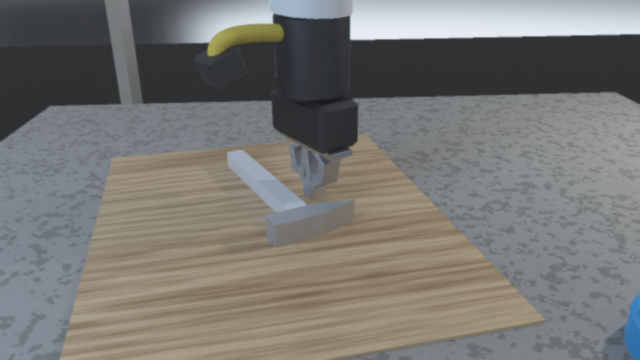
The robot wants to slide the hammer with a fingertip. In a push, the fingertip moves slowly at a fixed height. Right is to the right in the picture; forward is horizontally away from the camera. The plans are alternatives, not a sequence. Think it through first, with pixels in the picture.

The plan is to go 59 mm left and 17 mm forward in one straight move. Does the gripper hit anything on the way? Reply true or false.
Path of the gripper's tip: (314, 195) to (254, 189)
Height above the table: 9 mm to 9 mm
After 16 mm, a finger hits the hammer at (284, 185).
Answer: true

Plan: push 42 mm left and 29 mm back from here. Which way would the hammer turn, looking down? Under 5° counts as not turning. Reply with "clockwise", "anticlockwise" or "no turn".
Center of mass: (299, 217)
Path: (314, 195) to (268, 210)
Looking along the push, its line passes 31 mm right of the center of mass.
Pushing on the right turns it counterclockwise.
Answer: anticlockwise

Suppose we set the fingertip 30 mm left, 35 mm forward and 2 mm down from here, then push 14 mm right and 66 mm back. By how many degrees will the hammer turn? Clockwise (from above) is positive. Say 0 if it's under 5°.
Center of mass: (299, 217)
Path: (285, 182) to (296, 212)
Looking along the push, its line passes 1 mm right of the center of mass.
The fingertip meets that side 74° from head-on, so it slides along it, and the force ends up right of the center of mass.
That turns it counterclockwise.
Answer: -24

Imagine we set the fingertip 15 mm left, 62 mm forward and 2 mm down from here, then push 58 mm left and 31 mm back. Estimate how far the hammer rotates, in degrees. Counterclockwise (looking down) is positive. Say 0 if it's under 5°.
Center of mass: (299, 217)
Path: (300, 172) to (242, 184)
Looking along the push, its line passes 97 mm right of the center of mass.
Pushing on the right turns it counterclockwise.
Answer: 21

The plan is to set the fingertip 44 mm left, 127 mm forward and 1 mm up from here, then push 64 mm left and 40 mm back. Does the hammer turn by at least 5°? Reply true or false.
Center of mass: (299, 217)
Path: (277, 148) to (216, 161)
Looking along the push, its line passes 164 mm right of the center of mass.
Pushing on the right turns it counterclockwise.
Answer: true

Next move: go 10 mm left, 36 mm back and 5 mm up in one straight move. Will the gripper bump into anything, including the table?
Path of the gripper's tip: (314, 195) to (302, 208)
Height above the table: 9 mm to 14 mm
After 18 mm, a finger hits the hammer at (296, 195).
Answer: Yes

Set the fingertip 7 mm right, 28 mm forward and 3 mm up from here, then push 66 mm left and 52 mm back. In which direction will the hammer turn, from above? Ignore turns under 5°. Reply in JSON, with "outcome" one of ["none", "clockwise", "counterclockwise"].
Center of mass: (299, 217)
Path: (321, 180) to (249, 204)
Looking along the push, its line passes 47 mm right of the center of mass.
Pushing on the right turns it counterclockwise.
Answer: {"outcome": "counterclockwise"}

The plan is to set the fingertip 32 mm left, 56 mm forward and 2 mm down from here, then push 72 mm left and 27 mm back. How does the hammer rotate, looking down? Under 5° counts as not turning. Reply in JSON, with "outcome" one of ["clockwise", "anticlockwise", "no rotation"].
Center of mass: (299, 217)
Path: (284, 174) to (210, 186)
Looking along the push, its line passes 103 mm right of the center of mass.
Pushing on the right turns it counterclockwise.
Answer: {"outcome": "anticlockwise"}
